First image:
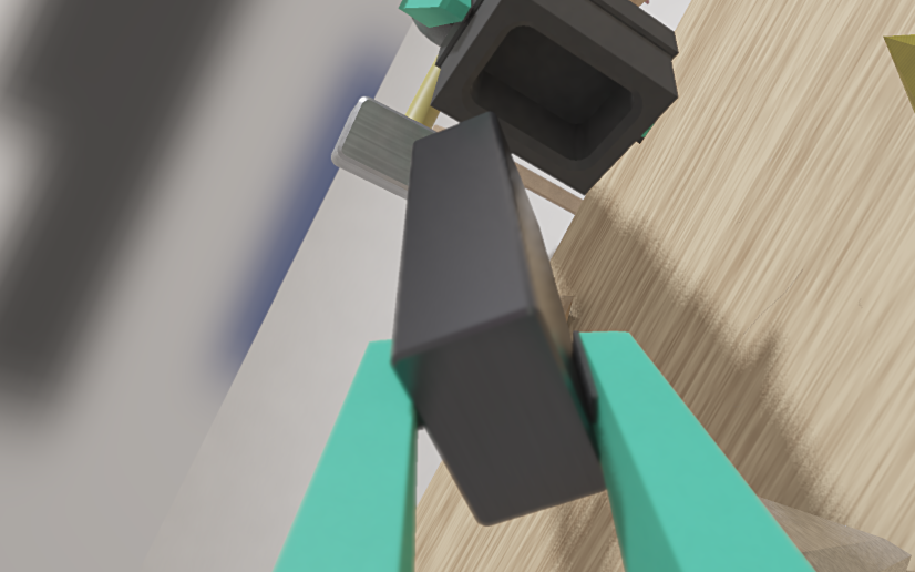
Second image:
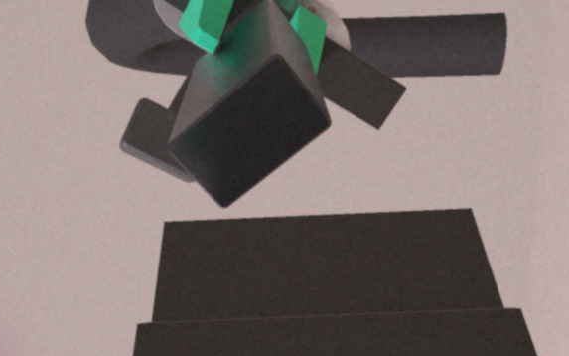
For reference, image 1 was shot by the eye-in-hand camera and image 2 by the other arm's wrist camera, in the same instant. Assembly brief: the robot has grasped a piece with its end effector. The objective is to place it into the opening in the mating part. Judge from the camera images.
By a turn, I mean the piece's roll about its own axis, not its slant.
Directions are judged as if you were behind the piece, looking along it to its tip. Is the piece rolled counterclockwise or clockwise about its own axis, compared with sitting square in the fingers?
Counterclockwise

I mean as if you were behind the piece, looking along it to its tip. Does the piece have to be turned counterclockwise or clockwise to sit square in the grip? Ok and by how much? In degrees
21° clockwise
